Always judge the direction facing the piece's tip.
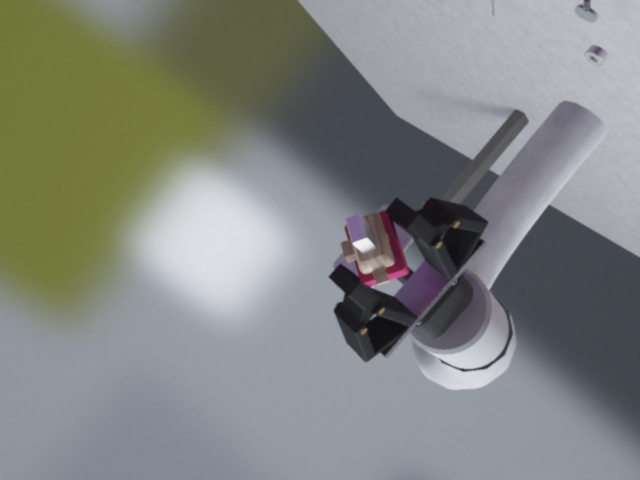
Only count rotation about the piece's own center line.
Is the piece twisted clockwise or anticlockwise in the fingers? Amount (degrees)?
31° clockwise
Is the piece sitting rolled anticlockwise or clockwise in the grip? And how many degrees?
31° clockwise
